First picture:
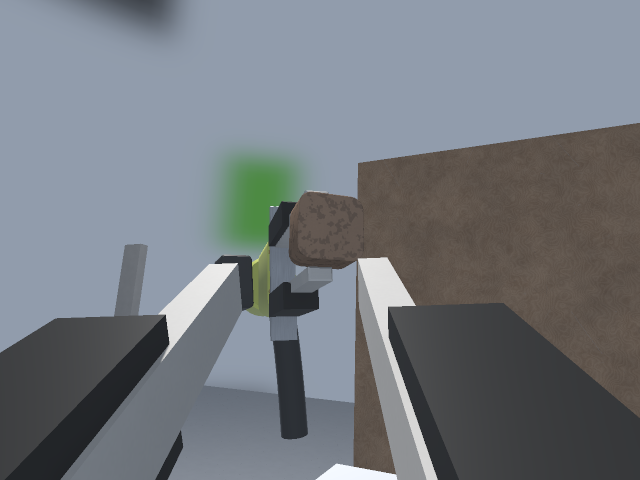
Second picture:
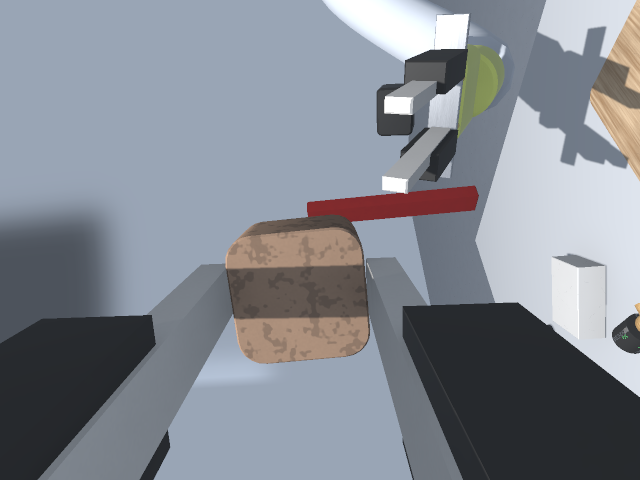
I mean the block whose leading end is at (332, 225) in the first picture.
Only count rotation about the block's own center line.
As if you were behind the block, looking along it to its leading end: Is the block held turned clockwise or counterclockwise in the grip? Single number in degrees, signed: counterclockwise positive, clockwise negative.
4
